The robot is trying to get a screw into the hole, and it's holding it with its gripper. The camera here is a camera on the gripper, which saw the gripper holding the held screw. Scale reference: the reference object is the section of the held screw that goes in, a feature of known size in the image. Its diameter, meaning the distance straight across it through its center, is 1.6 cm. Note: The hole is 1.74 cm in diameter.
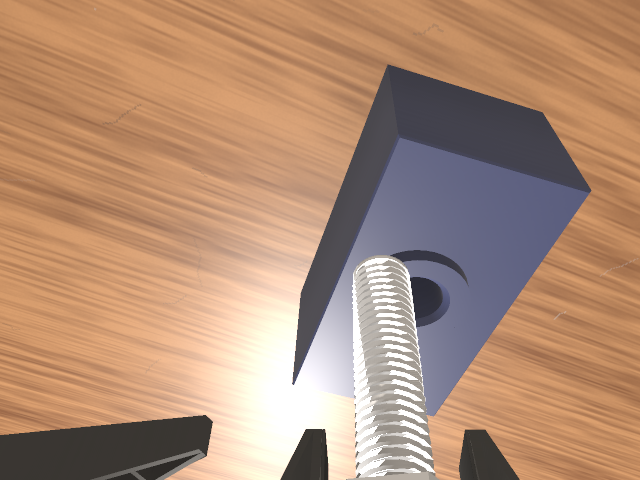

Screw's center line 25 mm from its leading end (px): (385, 341)
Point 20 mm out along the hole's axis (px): (421, 352)
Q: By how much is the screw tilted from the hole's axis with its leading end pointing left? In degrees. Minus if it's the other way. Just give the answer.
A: 0.0
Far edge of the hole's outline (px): (416, 322)
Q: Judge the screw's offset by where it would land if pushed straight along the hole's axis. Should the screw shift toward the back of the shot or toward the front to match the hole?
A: Toward the back
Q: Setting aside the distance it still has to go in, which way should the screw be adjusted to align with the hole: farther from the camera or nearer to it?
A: Farther
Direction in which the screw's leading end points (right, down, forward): [0.05, -0.60, 0.80]
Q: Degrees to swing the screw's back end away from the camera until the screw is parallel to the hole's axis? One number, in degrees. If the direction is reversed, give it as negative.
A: 0.0
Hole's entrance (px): (414, 302)
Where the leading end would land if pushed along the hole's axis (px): (379, 260)
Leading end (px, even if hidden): (380, 275)
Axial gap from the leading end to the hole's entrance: 6.5 mm
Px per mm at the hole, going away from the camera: 2.4
